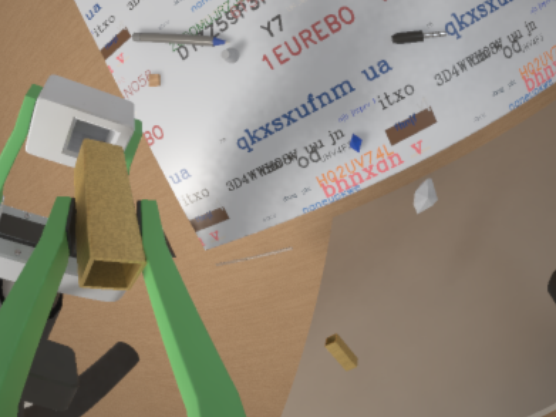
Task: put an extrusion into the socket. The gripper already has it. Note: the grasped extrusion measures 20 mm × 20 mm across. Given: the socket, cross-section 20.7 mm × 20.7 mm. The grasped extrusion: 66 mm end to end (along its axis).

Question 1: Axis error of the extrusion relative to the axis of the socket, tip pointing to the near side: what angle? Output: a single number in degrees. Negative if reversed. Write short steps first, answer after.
If it were straight, the extrusion would be seen about 41° from end-on
It's seen about 38° from end-on
Its rear end leans 41 - 38 = 3° to the near side, so its tip points to the far side
Answer: -3
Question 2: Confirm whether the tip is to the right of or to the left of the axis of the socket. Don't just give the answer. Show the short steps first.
Tip at (98, 158), socket at (89, 143)
Gap along the axis ≈ 10.2 mm
Pushed straight in, it lands at (100, 145)
Its miss has a component of 10.4 px right
Scale that way ≈ 1.94 px/mm
Offset = 10.4 / 1.94 = 5.4 mm
Answer: right
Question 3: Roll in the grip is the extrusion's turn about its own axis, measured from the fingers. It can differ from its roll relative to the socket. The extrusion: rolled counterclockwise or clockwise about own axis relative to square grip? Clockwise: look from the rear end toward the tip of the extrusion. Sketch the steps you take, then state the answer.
Across its tip, its midline runs from (78, 154) to (117, 162)
Square in the fingers, that would run from (77, 159) to (118, 157)
So it's rolled about 18° clockwise
Answer: clockwise
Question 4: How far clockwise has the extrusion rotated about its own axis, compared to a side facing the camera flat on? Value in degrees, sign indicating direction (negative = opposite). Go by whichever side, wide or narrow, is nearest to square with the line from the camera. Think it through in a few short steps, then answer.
Across its tip, its midline runs from (78, 154) to (117, 162)
Square to the camera, that would run from (77, 160) to (118, 156)
So it's rolled about 20° clockwise
Answer: 20
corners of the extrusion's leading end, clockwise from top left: (83, 137), (123, 146), (111, 177), (73, 170)
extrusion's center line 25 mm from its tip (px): (101, 194)
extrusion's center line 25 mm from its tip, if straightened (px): (93, 196)
